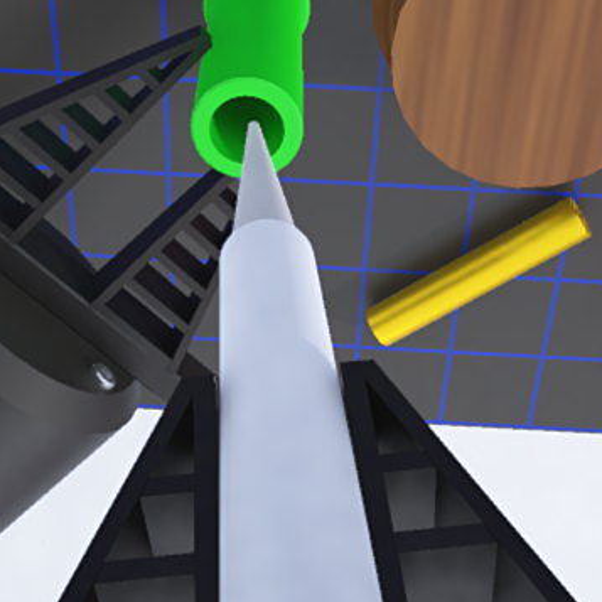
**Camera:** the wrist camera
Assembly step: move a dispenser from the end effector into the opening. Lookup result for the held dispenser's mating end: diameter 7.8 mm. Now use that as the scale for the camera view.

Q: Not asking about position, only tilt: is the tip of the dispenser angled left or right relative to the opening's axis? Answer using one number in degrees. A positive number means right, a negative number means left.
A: -3

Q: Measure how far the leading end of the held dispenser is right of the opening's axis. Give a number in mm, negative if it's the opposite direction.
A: 1.0

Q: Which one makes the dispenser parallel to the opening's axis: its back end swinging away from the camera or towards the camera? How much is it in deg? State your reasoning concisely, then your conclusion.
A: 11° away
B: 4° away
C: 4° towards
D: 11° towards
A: Tip at (253, 126)
50 mm back along its center line: (267, 264)
If it were straight, that would be at (239, 338)
The difference has a component of 71.1 px towards the camera
At about 7.76 px/mm, that's 71.1 / 7.76 = 9.2 mm
Its back end leans asin(9.2 / 50) = 11° that way, so its tip points away from the camera
=> A

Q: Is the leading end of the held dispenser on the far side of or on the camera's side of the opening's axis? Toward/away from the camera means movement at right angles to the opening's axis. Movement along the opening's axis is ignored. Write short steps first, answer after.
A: Tip at (253, 126), opening at (246, 130)
Gap along the axis ≈ 6.4 mm
Pushed straight in, it lands at (255, 107)
Its miss has a component of 24.0 px towards the camera
Scale that way ≈ 6.09 px/mm
Offset = 24.0 / 6.09 = 3.9 mm
=> camera's side

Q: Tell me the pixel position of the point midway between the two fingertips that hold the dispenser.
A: (280, 398)

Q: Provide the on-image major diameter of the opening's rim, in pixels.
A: 76 px

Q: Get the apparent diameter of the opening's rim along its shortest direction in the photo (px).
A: 68 px

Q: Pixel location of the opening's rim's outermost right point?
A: (284, 133)
